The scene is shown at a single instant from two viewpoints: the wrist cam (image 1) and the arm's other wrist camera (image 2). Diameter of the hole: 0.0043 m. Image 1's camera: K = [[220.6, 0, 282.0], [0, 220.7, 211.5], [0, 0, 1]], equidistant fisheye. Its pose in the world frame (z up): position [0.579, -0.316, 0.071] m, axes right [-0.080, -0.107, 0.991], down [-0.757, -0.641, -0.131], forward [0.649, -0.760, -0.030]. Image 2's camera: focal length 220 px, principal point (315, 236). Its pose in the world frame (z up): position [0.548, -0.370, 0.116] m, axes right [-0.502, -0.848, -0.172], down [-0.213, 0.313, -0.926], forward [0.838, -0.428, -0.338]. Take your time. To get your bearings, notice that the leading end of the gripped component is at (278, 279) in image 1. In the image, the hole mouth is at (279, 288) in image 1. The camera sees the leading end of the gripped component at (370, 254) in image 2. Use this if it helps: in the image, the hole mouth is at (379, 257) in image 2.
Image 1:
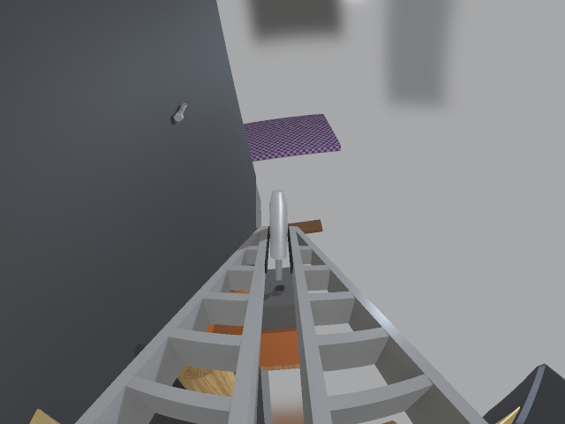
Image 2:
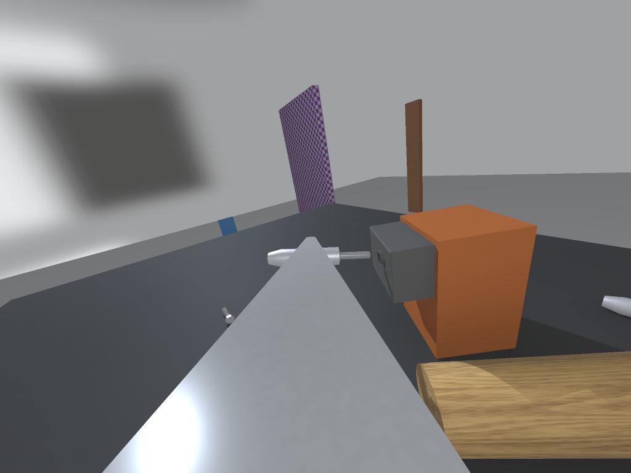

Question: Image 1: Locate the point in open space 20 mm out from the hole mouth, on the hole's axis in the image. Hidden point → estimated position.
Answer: (275, 262)

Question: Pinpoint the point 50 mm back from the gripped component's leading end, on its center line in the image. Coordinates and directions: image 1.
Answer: (278, 204)

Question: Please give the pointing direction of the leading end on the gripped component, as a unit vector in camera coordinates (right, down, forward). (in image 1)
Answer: [-0.01, 0.94, 0.34]

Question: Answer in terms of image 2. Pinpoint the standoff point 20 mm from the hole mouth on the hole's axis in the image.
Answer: (342, 262)

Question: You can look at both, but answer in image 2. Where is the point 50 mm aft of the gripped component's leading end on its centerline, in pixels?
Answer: (282, 258)

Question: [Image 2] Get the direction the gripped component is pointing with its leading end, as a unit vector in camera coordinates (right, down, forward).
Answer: [1.00, -0.04, 0.00]

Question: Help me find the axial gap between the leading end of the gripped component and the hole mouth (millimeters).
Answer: 4 mm

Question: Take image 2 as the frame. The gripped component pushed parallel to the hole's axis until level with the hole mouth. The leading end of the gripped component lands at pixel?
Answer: (376, 253)

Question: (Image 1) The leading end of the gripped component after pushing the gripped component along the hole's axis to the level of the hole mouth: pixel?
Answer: (279, 283)

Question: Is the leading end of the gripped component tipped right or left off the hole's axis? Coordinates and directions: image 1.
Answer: left

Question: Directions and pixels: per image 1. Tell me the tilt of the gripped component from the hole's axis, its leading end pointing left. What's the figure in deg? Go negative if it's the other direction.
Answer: +8

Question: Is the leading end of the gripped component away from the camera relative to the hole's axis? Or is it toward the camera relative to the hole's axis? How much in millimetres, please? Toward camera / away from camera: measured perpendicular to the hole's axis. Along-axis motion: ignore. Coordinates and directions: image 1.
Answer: away, 5 mm

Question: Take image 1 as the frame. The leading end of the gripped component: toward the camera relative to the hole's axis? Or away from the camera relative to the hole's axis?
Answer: away
